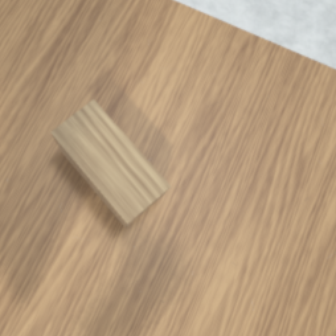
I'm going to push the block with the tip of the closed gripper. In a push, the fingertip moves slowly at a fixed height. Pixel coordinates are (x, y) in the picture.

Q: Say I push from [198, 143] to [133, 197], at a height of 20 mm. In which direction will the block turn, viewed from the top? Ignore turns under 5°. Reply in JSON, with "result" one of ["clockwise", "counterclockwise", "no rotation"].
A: {"result": "clockwise"}
